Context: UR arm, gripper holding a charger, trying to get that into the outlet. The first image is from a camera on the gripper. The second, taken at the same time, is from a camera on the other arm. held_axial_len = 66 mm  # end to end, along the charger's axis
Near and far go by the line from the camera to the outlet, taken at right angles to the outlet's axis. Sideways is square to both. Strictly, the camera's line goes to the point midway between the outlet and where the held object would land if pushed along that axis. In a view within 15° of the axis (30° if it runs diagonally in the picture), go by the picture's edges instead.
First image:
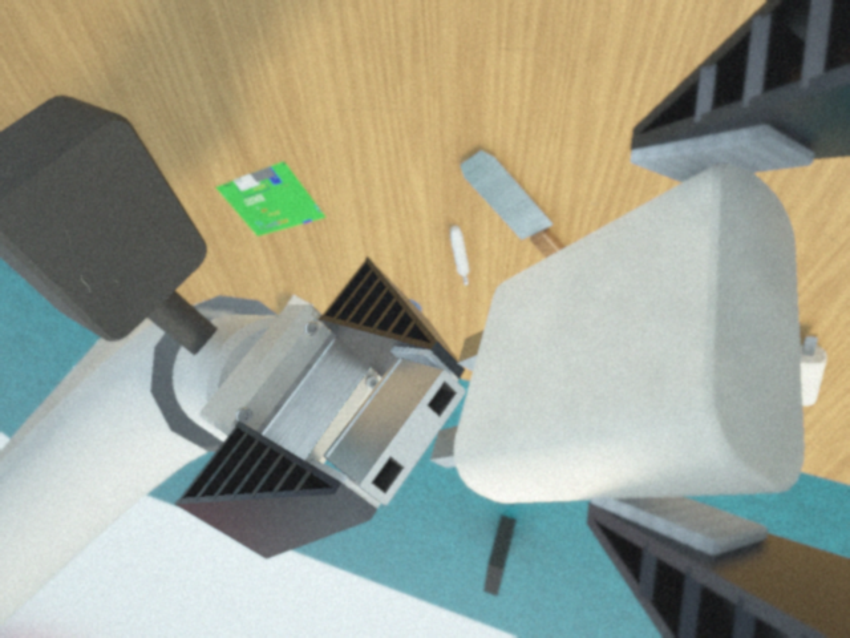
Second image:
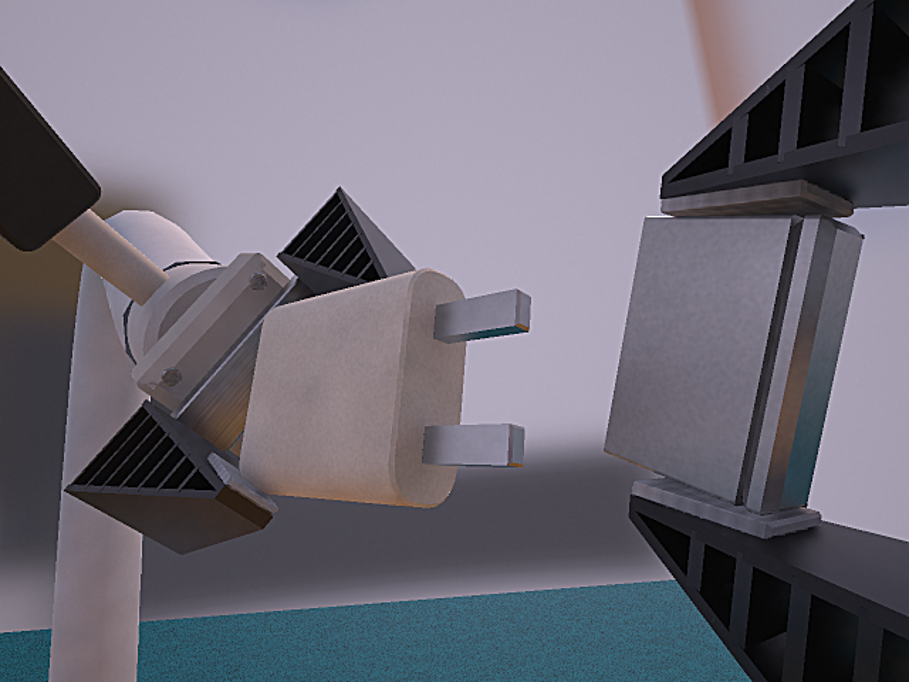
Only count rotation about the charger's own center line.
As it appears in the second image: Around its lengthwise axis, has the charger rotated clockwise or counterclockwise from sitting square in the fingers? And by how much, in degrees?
Counterclockwise, 23.8°
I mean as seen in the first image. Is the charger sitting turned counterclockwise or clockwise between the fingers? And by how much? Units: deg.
Clockwise, 23.8°
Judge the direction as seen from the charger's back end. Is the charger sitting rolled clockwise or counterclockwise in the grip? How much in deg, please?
Clockwise, 23.8°
